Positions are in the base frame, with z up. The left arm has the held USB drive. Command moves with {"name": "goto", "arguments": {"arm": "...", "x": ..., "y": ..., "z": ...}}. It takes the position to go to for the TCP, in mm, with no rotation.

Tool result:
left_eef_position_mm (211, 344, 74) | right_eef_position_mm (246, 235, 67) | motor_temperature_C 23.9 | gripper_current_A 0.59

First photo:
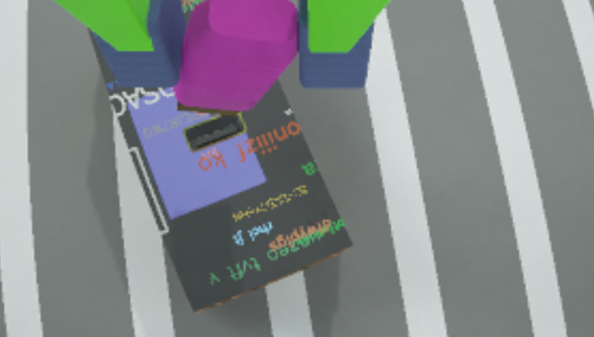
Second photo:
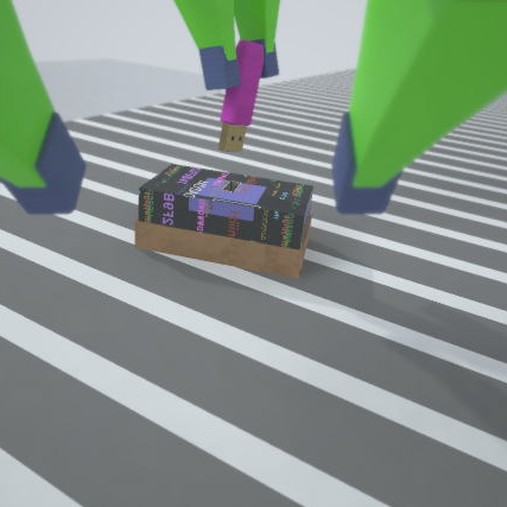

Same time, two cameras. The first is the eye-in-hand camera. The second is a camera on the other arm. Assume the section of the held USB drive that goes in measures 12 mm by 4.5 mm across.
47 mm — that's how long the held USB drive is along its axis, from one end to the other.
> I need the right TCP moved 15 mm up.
{"name": "goto", "arguments": {"arm": "right", "x": 246, "y": 235, "z": 82}}
